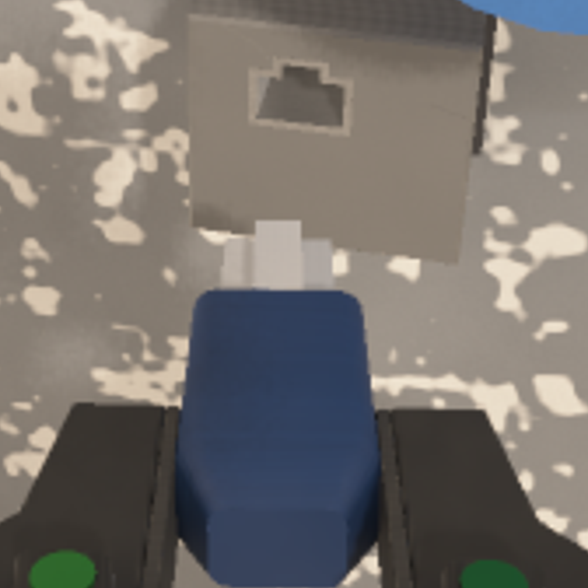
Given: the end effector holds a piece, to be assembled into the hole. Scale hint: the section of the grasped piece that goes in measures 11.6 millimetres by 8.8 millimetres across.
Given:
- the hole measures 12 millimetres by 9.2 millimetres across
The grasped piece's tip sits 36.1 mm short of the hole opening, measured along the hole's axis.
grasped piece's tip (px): (277, 264)
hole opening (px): (300, 102)
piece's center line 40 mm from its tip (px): (277, 502)
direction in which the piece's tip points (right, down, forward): [0.04, -0.30, 0.95]
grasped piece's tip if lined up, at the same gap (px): (249, 277)
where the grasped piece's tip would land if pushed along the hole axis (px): (324, 89)
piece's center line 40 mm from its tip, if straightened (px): (196, 571)

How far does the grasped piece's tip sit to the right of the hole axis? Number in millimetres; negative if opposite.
2.7

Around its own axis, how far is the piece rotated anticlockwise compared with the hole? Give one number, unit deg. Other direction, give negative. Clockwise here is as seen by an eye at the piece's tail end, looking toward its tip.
2

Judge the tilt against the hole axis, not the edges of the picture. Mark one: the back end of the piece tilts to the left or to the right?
right

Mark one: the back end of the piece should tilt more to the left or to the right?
left

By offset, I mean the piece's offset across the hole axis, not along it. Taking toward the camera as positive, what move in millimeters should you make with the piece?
-3.1 mm

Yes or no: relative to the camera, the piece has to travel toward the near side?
No

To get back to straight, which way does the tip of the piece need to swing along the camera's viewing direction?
Toward the camera
